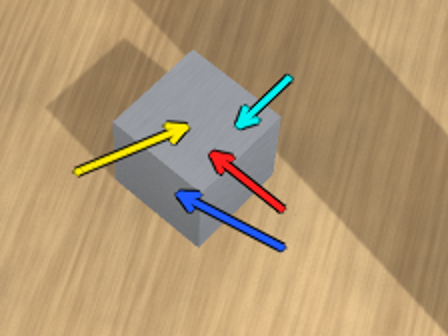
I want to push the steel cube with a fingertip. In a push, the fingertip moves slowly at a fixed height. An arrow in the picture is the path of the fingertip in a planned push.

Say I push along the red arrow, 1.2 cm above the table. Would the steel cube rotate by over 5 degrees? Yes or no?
Yes
